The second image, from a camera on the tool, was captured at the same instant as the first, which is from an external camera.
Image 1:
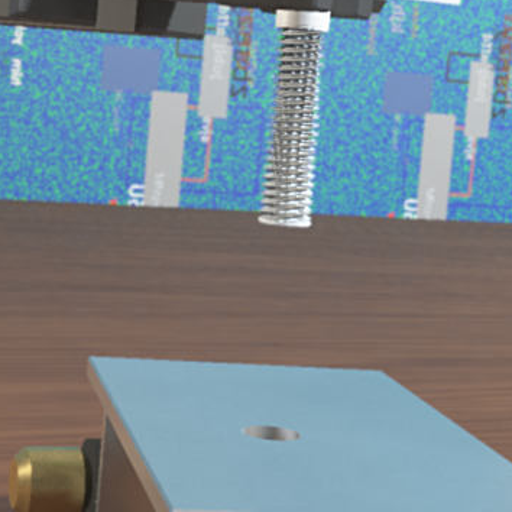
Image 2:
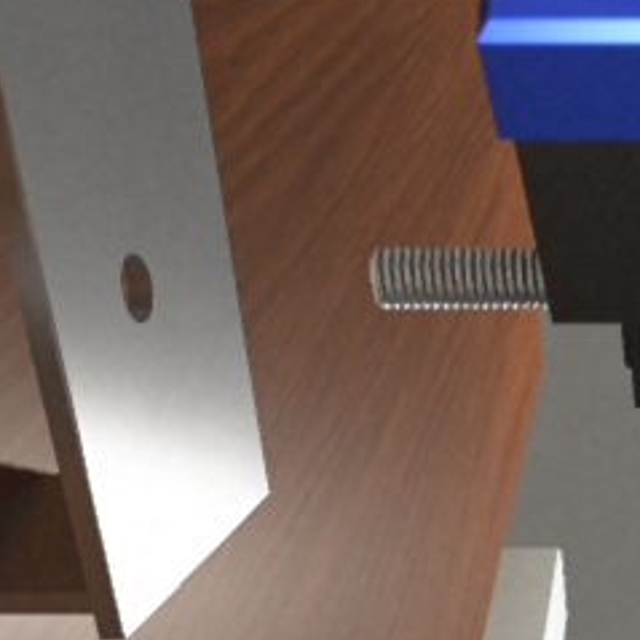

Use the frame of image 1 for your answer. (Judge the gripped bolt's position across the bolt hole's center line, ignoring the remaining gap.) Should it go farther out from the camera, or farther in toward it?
Farther in toward the camera, 1.2 mm.

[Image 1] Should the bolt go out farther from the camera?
No

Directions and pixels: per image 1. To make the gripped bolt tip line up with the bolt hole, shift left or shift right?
Right

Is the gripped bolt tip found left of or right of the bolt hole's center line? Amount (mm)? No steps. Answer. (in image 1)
Left, 0.9 mm
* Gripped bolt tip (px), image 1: (284, 223)
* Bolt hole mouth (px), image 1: (271, 433)
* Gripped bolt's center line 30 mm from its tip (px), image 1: (302, 22)
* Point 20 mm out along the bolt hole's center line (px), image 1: (283, 301)
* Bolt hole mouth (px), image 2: (137, 288)
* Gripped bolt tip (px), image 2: (378, 277)
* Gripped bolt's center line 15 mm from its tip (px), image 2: (495, 277)
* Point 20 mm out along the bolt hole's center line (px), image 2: (292, 288)
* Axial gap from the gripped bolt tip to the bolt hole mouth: 31.5 mm
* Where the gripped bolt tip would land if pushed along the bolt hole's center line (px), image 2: (133, 277)
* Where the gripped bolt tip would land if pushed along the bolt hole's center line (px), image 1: (265, 430)
